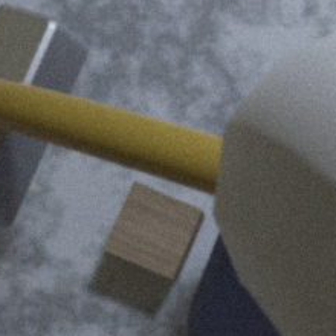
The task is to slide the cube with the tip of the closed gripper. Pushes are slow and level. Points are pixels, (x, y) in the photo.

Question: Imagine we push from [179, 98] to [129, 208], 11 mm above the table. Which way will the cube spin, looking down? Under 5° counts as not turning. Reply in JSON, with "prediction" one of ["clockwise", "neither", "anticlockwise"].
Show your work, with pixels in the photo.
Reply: In the photo, it goes mostly down.
The center of mass is at [156, 232].
The push's line passes left of the center of mass.
Pushing down, left of the center of mass, turns it counterclockwise.
Answer: {"prediction": "anticlockwise"}
